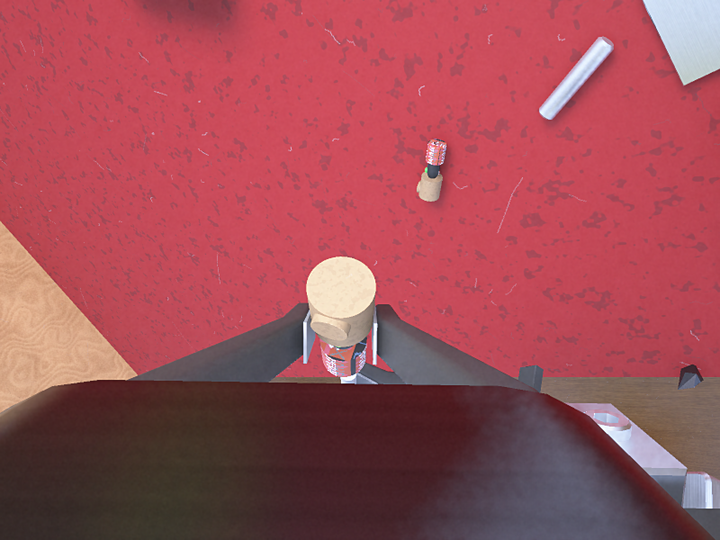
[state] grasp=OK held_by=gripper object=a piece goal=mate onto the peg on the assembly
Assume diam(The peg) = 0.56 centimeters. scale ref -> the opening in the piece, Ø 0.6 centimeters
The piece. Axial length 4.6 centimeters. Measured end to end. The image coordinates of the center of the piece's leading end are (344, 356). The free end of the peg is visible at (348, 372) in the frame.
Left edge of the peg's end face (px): (340, 373)
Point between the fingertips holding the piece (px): (343, 321)
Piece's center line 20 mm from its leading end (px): (343, 331)
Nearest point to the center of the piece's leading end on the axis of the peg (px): (348, 353)
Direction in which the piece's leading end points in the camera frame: [-0.01, 0.50, 0.86]
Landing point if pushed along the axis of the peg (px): (345, 375)
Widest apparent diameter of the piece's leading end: 43 px
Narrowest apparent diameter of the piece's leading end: 41 px
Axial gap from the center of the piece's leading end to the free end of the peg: 18.4 mm
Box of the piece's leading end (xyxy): [322, 336, 365, 377]
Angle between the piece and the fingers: 39 deg
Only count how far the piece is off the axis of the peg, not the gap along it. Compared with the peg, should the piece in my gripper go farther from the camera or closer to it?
It should go farther from the camera.
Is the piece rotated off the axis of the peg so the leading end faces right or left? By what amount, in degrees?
0 deg
